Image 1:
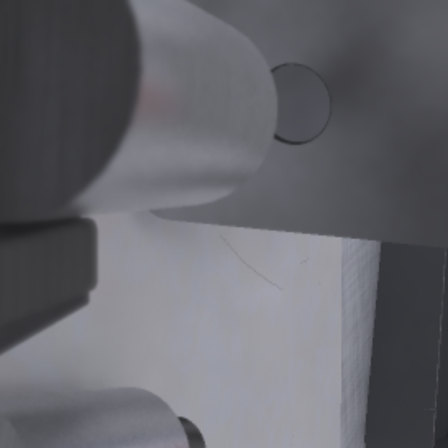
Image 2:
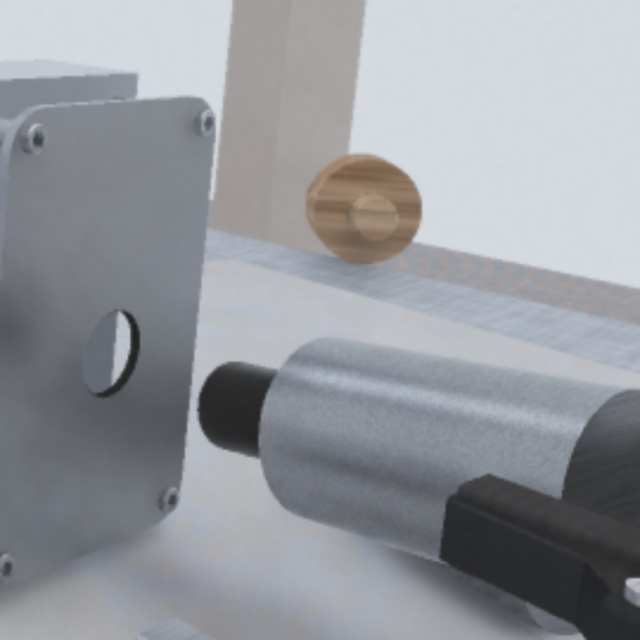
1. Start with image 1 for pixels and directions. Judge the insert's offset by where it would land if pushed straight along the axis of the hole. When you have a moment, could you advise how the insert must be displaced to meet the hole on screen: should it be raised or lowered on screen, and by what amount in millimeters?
Lowered, 1 mm

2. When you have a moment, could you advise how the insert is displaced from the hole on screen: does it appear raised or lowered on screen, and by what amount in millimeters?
Raised, 1 mm

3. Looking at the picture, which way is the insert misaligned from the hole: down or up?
Up

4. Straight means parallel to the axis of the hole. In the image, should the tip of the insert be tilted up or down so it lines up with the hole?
up

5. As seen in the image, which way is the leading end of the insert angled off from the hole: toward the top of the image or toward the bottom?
bottom

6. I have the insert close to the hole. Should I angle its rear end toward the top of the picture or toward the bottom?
Bottom

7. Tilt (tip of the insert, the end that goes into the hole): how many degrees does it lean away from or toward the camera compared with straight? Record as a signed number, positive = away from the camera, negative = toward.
12°

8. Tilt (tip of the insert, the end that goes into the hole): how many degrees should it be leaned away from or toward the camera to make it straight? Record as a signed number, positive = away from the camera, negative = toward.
-12°

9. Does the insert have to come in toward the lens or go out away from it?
in

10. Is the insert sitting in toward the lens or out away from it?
out

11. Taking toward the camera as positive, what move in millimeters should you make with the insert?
2 mm
